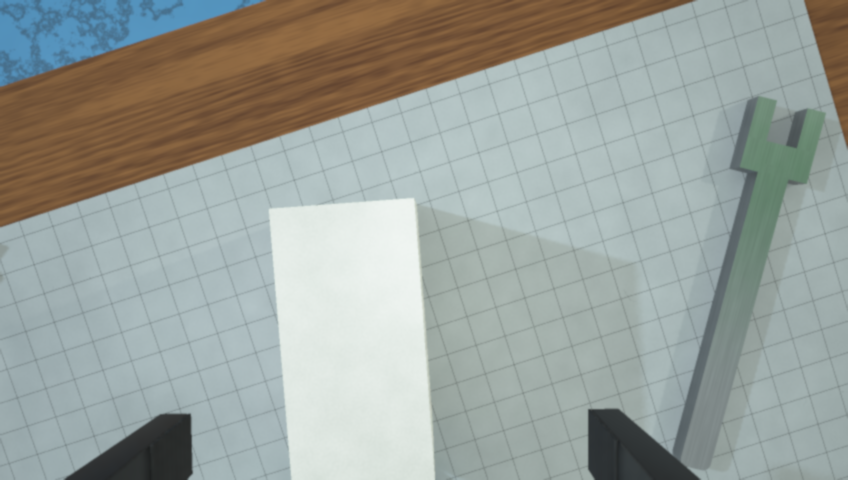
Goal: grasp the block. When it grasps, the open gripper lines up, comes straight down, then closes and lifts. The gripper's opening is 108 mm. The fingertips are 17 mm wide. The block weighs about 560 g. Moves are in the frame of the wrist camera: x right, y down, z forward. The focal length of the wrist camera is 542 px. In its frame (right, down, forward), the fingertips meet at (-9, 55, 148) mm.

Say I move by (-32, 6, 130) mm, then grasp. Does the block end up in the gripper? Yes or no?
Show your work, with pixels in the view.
Open fingertips: (238, 360) and (449, 358)
Their height above the table: 36 mm
Way in: clear.
The fingers overlap it by 44 mm from their tips.
Width at the pads: 62 mm
Once gripped, the pads press on it head-on.
Weight: about 560 g
Center of mass: (363, 331), 15 mm horizontally from the middle of where it's gripped
The pads can hold that.
Answer: Yes
